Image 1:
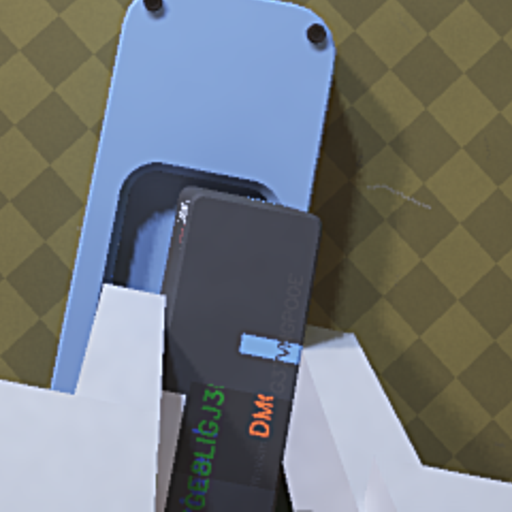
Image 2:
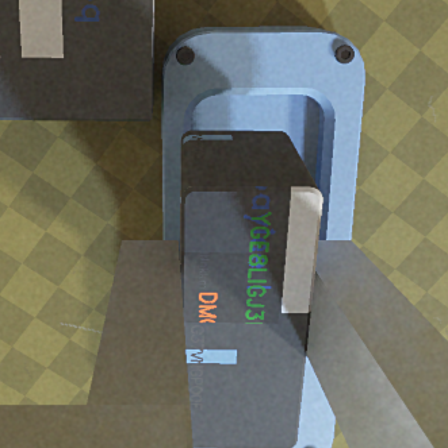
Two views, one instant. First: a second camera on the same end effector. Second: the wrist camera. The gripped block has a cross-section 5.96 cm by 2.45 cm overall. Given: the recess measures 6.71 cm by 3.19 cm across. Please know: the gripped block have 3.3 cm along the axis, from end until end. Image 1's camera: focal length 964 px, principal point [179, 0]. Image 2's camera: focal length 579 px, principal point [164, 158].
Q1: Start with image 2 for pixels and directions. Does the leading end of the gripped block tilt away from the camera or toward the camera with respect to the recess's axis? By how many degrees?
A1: toward, 4 degrees
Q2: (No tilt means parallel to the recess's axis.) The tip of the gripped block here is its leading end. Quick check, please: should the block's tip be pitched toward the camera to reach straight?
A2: No
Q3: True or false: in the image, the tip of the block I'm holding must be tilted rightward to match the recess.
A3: False
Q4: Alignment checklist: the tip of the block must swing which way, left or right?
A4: left
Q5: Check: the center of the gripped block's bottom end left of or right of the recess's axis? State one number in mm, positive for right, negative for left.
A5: -7.1
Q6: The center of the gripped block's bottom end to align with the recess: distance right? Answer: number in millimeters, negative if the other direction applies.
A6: 7.1
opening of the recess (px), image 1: [176, 337]
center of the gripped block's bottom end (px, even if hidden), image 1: [210, 338]
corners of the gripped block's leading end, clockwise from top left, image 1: [183, 187], [289, 209], [239, 496], [127, 475]
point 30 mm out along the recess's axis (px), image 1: [179, 381]
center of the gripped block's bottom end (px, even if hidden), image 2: [230, 246]
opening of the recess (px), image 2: [255, 229]
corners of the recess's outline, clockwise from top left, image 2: [191, 96], [328, 95], [310, 345], [190, 346]
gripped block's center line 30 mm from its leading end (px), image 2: [242, 323]
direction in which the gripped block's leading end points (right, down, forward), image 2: [0.03, -0.35, 0.94]
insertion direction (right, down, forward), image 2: [0.00, -0.28, 0.96]
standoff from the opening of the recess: 5.1 mm
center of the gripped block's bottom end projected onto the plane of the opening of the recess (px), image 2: [228, 238]
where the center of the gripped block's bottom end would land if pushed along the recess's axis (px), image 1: [209, 332]
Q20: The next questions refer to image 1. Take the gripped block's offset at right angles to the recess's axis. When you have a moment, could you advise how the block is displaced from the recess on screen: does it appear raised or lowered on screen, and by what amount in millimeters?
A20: Raised, 1.0 mm
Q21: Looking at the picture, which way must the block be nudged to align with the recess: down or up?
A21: Down
